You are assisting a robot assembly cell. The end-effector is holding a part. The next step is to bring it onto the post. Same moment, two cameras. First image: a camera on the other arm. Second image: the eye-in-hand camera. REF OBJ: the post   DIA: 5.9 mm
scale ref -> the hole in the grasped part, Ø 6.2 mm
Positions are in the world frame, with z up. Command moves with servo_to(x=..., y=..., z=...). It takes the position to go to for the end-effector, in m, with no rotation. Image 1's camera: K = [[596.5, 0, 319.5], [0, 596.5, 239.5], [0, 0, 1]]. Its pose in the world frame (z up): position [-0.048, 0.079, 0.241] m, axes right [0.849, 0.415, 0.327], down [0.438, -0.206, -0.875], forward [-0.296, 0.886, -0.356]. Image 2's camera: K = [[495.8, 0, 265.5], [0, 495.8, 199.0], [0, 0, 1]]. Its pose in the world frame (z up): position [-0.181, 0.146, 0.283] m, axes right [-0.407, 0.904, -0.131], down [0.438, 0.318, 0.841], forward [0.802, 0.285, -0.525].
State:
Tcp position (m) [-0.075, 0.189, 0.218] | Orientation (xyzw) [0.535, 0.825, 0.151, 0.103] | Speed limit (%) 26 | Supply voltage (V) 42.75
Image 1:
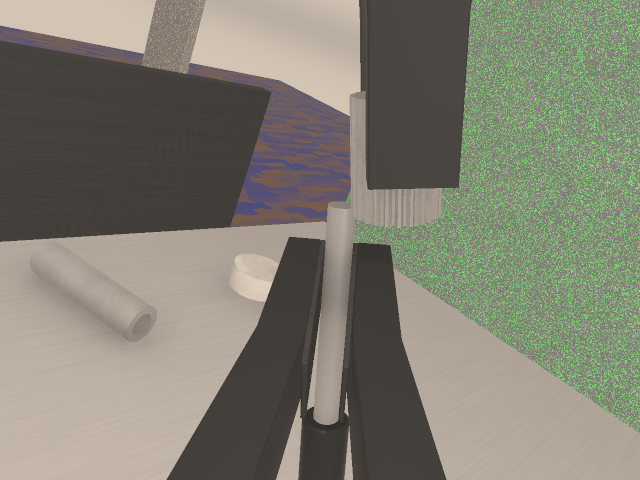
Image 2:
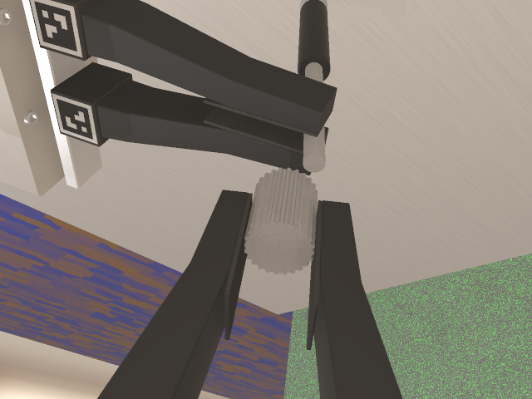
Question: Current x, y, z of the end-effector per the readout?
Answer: [-0.075, 0.189, 0.218]

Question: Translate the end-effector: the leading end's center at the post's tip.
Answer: servo_to(x=-0.087, y=0.191, z=0.214)
